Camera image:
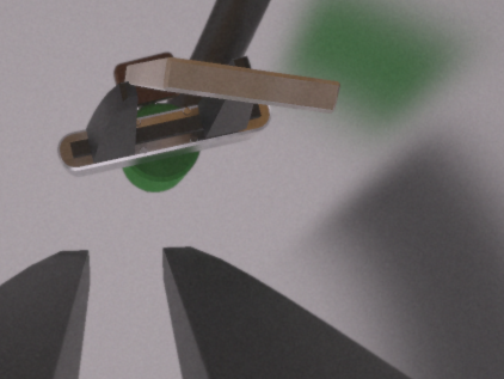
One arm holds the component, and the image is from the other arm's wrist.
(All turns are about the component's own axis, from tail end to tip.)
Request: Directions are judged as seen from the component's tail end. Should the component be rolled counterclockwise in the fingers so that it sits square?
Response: No
